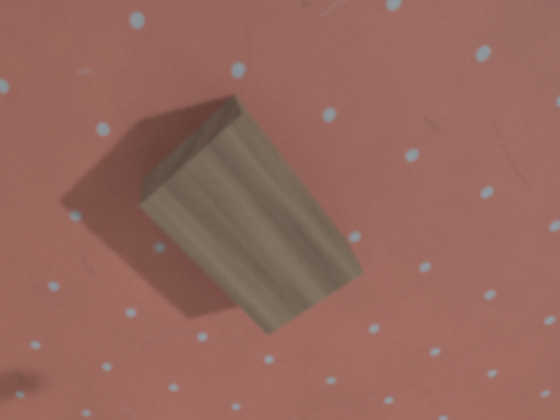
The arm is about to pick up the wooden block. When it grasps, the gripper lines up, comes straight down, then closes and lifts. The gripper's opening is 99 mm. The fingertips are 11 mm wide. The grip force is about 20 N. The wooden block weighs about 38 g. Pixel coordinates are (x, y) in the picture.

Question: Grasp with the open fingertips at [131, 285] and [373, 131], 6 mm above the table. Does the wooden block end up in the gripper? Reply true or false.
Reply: true
